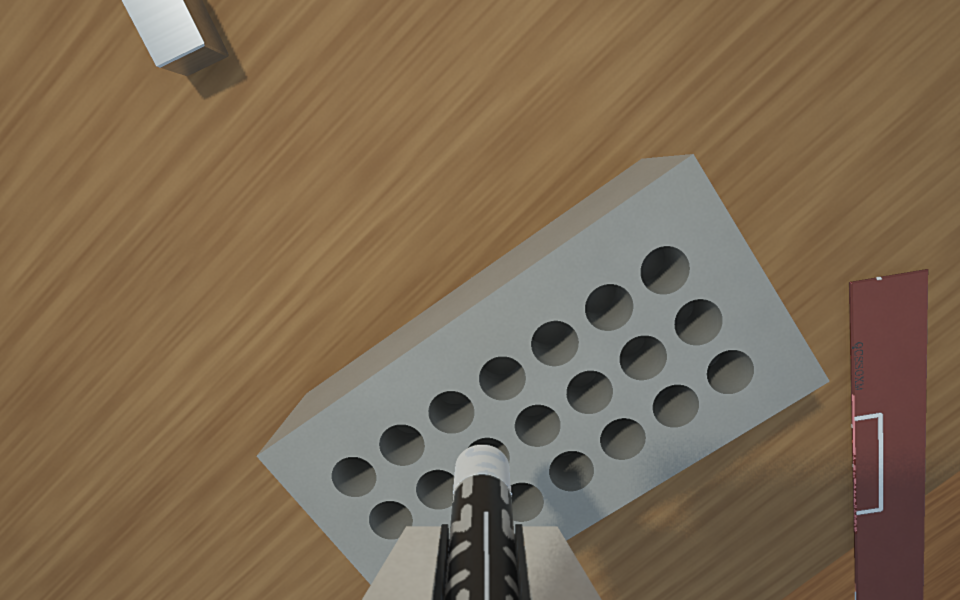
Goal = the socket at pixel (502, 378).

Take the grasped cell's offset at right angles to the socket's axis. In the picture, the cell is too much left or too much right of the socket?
Too much left
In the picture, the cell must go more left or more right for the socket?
More right
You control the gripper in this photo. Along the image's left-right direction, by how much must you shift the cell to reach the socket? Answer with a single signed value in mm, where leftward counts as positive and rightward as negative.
-5.4 mm
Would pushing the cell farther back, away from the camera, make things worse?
Yes
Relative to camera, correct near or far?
Near
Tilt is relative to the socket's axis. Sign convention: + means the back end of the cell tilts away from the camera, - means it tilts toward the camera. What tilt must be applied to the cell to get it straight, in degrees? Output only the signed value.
-5
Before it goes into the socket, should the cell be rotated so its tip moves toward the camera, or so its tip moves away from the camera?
It should be rotated so its tip moves away from the camera.
